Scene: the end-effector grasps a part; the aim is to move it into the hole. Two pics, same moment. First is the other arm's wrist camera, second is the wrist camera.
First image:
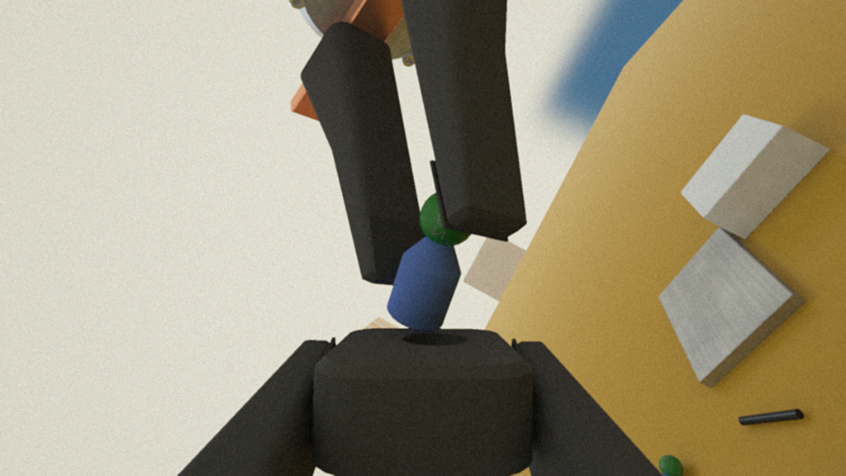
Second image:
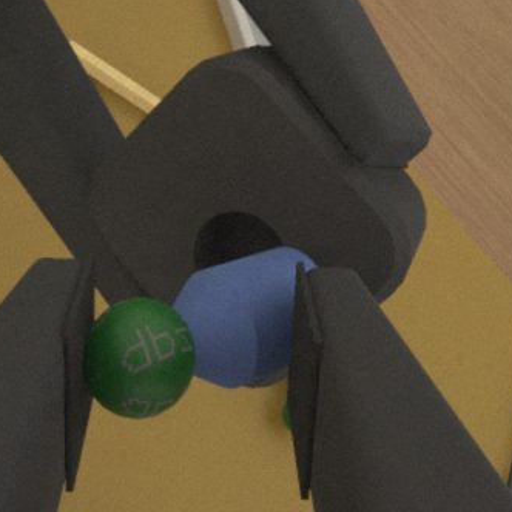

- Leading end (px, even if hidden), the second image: (295, 299)
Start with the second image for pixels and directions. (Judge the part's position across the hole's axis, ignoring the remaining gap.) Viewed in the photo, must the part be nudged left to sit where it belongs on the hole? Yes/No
Yes
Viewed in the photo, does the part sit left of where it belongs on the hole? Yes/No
No
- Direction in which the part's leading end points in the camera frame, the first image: [-0.31, 0.91, 0.28]
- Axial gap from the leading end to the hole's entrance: 3.7 mm
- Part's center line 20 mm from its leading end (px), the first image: (442, 234)
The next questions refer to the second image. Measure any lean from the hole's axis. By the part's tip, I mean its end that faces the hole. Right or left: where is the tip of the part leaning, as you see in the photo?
right
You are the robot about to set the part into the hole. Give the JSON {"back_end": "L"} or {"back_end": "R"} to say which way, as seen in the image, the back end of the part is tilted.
{"back_end": "L"}
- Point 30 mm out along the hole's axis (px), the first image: (436, 194)
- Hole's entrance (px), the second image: (239, 260)
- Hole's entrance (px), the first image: (435, 339)
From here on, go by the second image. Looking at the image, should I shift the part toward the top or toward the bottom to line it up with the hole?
Shift it toward the top of the image.
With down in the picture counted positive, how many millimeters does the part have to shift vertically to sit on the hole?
-2.3 mm
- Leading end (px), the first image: (414, 315)
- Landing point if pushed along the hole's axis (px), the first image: (414, 332)
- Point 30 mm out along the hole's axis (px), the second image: (131, 367)
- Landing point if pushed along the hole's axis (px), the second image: (303, 288)
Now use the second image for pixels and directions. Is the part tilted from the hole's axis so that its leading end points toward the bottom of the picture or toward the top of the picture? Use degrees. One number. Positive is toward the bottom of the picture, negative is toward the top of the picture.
+1
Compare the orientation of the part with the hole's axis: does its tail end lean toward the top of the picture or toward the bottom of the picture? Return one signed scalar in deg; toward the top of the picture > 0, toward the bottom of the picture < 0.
+1
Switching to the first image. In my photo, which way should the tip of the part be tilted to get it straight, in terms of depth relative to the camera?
Toward the camera
